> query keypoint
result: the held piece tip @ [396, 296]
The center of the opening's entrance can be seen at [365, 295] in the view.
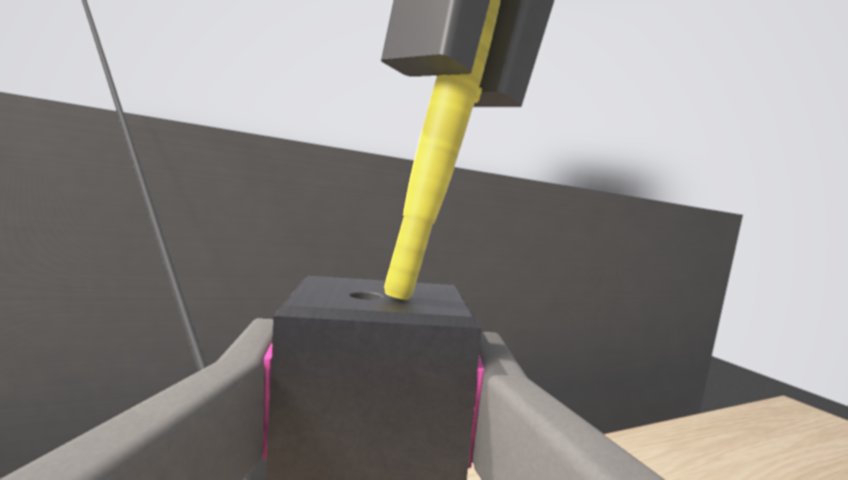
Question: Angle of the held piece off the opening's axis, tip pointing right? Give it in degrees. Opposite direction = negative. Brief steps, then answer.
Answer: Tip at [396, 296]
30 mm back along its center line: [437, 154]
If it were straight, that would be at [408, 147]
The difference has a component of 30.3 px right
At about 4.99 px/mm, that's 30.3 / 4.99 = 6.1 mm
Its back end leans asin(6.1 / 30) = 12° that way, so its tip points left
So: -12

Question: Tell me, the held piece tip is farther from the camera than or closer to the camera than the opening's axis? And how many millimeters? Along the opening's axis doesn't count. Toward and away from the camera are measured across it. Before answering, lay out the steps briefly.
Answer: Tip at [396, 296], opening at [365, 295]
Gap along the axis ≈ 0.6 mm
Pushed straight in, it lands at [396, 299]
Its miss has a component of 1.9 px closer to the camera
Scale that way ≈ 1.13 px/mm
Offset = 1.9 / 1.13 = 1.7 mm
So: 1.7 mm closer

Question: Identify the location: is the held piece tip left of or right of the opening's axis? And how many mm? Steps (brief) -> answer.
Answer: Tip at [396, 296], opening at [365, 295]
Gap along the axis ≈ 0.6 mm
Pushed straight in, it lands at [396, 299]
Its miss has a component of 30.9 px right
Scale that way ≈ 4.9 px/mm
Offset = 30.9 / 4.9 = 6.3 mm
So: 6.3 mm right

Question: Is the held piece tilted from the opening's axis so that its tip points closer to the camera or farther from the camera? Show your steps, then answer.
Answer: If it were straight, the held piece would be seen about 77° from end-on
It's seen about 84° from end-on
Its back end leans 84 - 77 = 7° farther from the camera, so its tip points closer to the camera
So: closer

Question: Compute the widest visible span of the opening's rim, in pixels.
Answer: 33

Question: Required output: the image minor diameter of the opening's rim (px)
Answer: 8

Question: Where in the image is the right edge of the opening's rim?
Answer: [382, 296]

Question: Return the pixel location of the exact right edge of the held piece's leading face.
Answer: [408, 299]

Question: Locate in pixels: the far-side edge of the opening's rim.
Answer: [366, 291]

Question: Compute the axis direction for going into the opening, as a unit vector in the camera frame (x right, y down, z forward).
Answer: [-0.08, 0.99, 0.12]

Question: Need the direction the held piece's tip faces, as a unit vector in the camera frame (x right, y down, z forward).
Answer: [-0.27, 0.96, -0.01]
